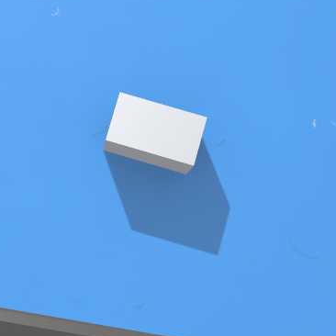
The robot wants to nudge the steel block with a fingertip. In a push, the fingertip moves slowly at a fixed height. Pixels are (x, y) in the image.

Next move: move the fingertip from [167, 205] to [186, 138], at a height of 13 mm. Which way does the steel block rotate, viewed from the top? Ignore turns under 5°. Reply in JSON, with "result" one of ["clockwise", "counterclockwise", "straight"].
{"result": "counterclockwise"}
